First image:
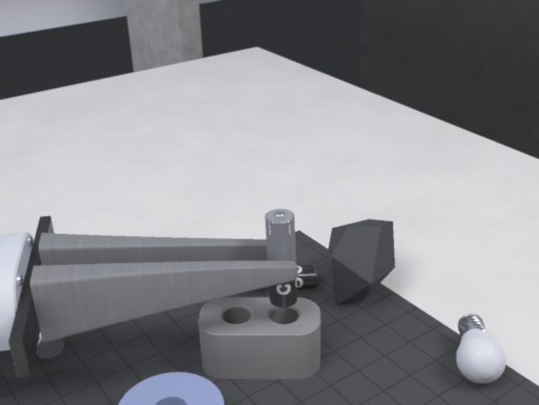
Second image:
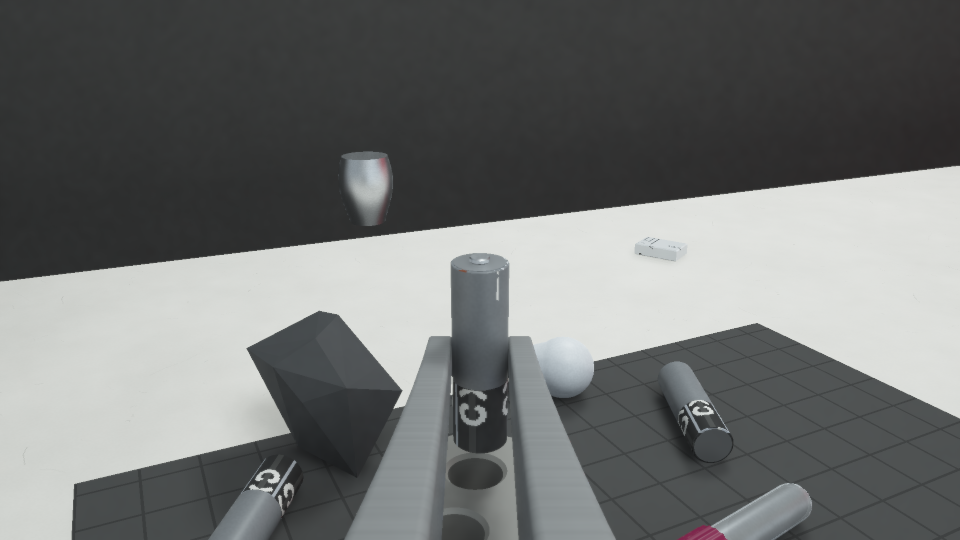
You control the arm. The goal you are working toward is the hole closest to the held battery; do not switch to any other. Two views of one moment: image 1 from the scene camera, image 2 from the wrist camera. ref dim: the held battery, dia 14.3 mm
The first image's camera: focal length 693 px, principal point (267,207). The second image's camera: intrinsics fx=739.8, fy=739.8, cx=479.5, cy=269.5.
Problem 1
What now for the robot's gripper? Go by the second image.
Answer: Move the held battery 1.3 mm to the left. Then guide it straight in.
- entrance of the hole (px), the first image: (284,313)
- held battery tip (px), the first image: (283,299)
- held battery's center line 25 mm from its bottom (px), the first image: (281,259)
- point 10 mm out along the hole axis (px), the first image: (283,298)
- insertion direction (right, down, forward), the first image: [0.03, 0.88, 0.48]
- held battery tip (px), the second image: (480,438)
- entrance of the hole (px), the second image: (475,470)
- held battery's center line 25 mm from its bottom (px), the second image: (480,354)
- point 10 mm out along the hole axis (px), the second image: (475,438)
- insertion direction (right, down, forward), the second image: [0.00, 0.94, 0.33]
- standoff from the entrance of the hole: 10.0 mm
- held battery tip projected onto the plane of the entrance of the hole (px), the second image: (480,471)
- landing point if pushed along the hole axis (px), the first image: (283,315)
